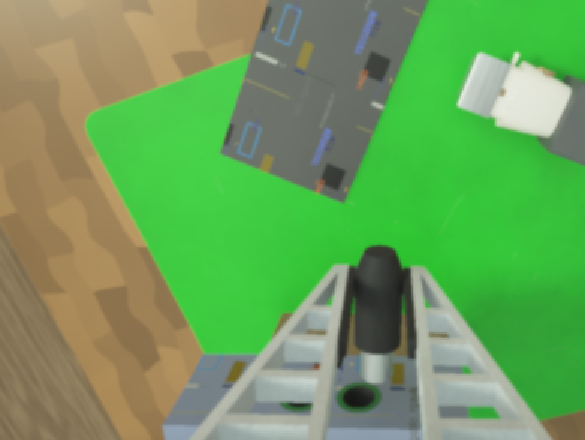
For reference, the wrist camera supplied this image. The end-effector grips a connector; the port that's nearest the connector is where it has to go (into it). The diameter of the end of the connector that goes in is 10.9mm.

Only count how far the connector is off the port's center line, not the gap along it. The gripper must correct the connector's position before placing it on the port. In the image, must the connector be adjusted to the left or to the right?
To the left

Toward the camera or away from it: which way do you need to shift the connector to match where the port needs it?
Away

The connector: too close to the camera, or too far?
Too close

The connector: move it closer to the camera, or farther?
Farther

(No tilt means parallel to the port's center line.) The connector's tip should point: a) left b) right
b
